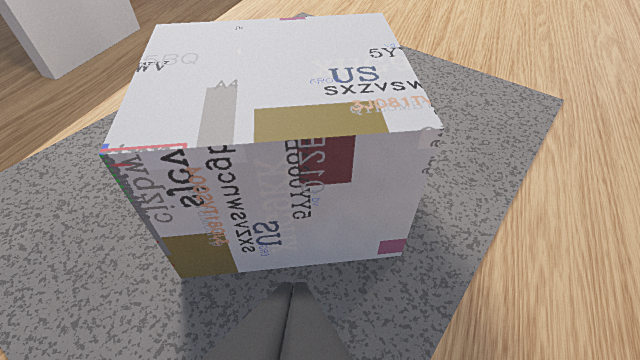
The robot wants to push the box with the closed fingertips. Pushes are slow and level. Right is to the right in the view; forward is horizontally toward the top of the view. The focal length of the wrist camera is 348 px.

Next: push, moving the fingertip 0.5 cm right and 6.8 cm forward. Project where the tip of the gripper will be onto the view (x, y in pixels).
(310, 167)

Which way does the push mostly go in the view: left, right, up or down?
up

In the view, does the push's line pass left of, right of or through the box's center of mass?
Right of it

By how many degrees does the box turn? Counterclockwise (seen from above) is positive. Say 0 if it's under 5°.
9

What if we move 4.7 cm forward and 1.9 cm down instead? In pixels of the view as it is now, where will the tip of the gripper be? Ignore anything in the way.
(300, 223)

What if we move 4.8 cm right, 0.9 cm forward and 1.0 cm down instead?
(414, 288)

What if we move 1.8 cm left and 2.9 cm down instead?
(255, 327)

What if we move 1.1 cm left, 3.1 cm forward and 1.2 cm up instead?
(268, 211)
